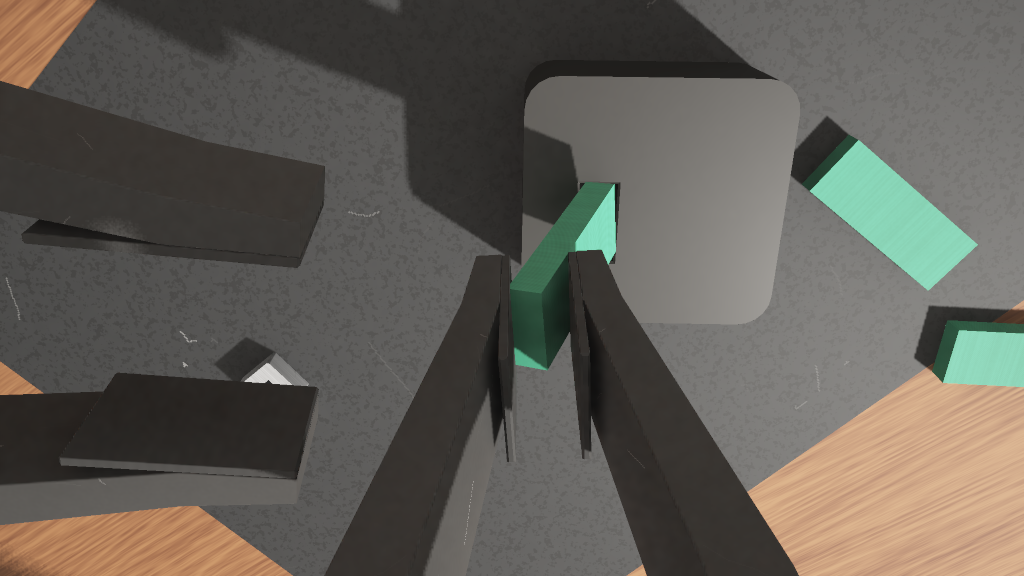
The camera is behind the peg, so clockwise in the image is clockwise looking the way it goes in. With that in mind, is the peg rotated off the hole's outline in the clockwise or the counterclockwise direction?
It's rotated off in the counterclockwise direction.
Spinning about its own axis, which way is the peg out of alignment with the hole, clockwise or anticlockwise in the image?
It's out anticlockwise.
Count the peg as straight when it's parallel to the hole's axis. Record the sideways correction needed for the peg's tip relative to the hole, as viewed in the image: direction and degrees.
Left, 23.6°
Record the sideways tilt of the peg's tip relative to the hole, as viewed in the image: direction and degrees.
Right, 23.6°
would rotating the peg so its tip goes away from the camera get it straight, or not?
yes
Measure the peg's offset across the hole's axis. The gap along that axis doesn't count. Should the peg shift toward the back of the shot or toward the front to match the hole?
Toward the back
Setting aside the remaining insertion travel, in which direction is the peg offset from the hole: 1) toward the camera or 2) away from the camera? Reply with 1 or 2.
1
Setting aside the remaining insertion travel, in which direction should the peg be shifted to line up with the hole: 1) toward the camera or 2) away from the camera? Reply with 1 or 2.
2
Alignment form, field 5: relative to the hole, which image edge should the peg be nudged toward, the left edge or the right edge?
Left edge
